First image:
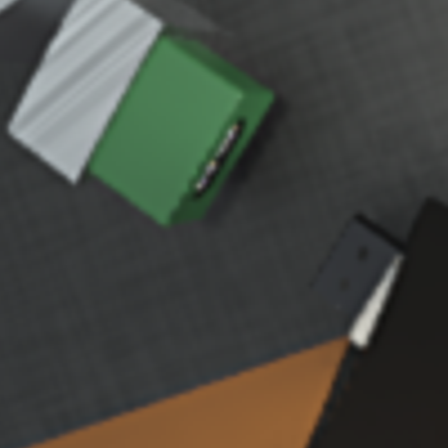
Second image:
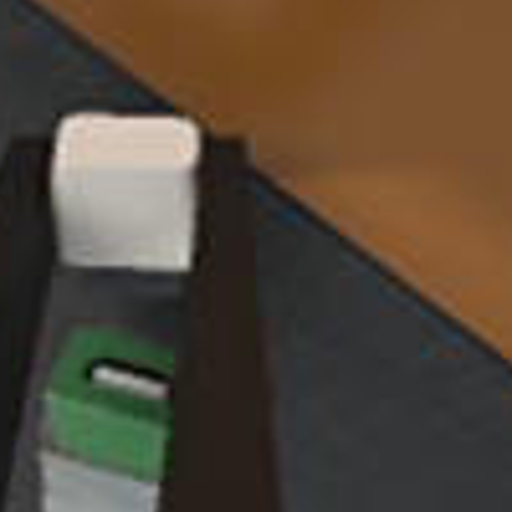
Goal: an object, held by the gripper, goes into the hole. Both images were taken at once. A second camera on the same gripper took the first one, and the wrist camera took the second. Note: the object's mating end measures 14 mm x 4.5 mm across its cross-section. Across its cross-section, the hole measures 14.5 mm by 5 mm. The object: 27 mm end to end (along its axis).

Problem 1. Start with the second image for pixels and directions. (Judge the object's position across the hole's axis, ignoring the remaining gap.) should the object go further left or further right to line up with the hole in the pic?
further left

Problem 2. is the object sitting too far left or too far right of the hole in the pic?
too far right

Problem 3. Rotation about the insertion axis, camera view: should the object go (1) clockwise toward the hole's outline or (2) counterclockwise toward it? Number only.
1

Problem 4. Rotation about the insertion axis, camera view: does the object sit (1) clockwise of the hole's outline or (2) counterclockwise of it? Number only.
2

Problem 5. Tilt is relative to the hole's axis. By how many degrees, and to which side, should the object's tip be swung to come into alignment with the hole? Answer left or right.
3 degrees, right

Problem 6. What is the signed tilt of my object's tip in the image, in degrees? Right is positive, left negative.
-3°

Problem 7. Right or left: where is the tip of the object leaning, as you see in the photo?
left
